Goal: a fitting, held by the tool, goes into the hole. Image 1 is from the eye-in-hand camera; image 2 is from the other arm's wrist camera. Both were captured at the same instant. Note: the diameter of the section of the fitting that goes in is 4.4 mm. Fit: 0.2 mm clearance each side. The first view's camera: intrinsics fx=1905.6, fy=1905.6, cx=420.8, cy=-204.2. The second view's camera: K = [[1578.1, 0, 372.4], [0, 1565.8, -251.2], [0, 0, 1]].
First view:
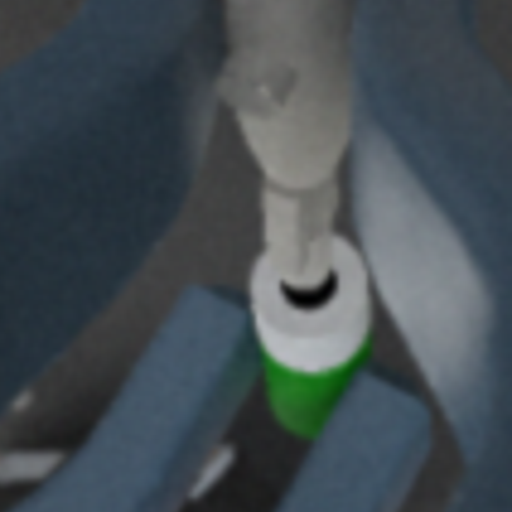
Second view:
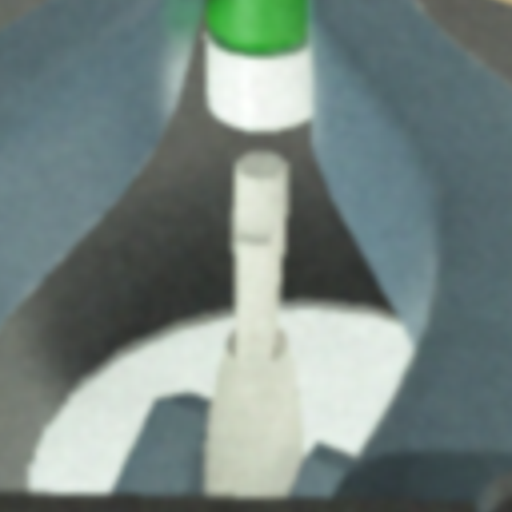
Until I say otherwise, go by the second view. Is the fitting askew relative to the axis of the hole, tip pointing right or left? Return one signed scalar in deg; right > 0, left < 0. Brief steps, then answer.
Tip at (260, 165)
30 mm back along its center line: (255, 436)
If it were straight, that would be at (267, 438)
The difference has a component of 11.7 px left
At about 10.68 px/mm, that's 11.7 / 10.68 = 1.1 mm
Its rear end leans asin(1.1 / 30) = 2° that way, so its tip points right
Final answer: +2
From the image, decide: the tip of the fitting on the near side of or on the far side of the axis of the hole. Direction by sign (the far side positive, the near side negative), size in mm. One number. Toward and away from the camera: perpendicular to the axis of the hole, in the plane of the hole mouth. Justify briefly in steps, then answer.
The second view: tip at (260, 165), hole at (266, 98)
The first view: tip at (304, 264), hole at (309, 283)
Let g be the gap along the axis, d the offset away from the second view's camera, and s the offset to the right in the second view
s ≈ -0.6 mm
In the second view it looks 5.8 mm out along the axis: 0.85 g - 0.52 d = 5.8
In the first view it looks 1.6 mm out along the axis: 0.42 g + 0.67 d + 0.61 s = 1.6
Solving: g = 6.2 mm, d = -1.0 mm
Final answer: -1.0
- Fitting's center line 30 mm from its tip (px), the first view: (296, 80)
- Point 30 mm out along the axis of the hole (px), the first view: (288, 106)
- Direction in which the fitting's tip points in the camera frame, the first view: [-0.03, 0.62, 0.78]
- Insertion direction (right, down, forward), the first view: [0.01, 0.63, 0.77]
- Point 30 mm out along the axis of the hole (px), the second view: (272, 376)
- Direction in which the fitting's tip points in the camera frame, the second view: [0.04, -0.94, -0.33]
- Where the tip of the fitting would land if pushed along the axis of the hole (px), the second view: (259, 104)
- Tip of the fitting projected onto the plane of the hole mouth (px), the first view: (308, 296)
